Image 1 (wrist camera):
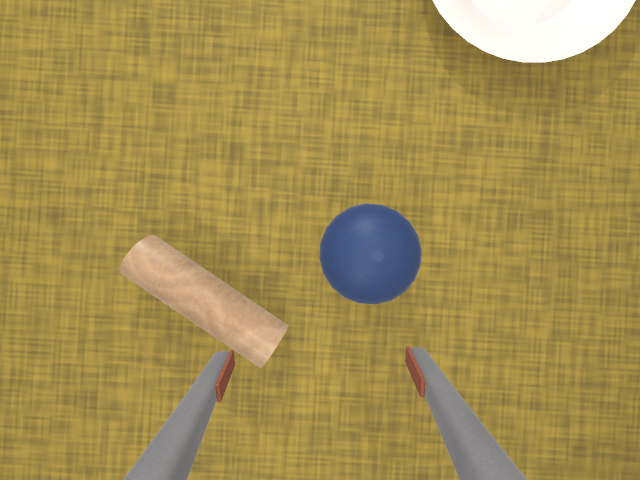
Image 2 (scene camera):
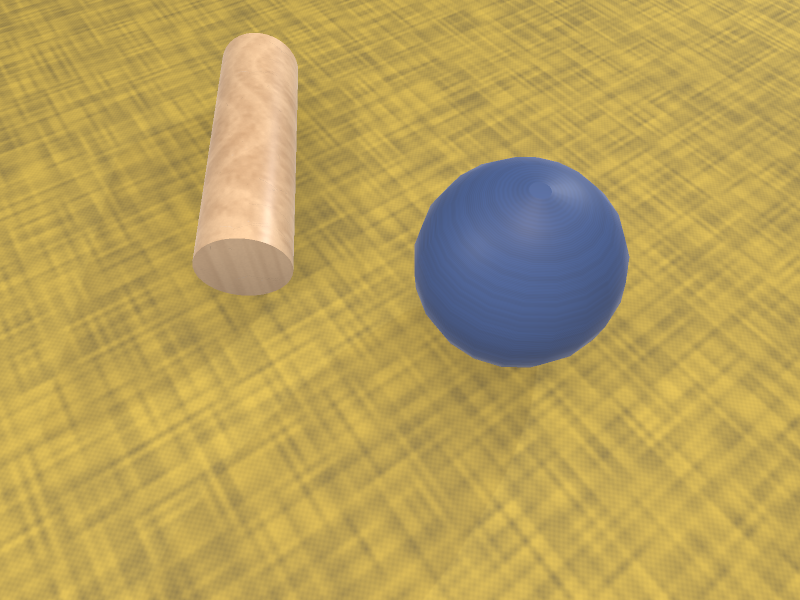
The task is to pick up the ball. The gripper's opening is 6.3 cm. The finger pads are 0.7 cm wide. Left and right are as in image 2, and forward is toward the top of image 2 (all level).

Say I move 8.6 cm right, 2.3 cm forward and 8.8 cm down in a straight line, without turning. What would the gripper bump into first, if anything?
Nothing
